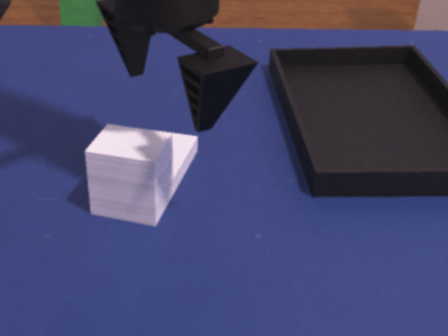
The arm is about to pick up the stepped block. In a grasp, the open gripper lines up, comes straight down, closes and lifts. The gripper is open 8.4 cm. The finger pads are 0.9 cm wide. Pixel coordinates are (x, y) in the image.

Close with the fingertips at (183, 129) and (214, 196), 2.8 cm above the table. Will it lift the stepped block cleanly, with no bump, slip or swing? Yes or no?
No
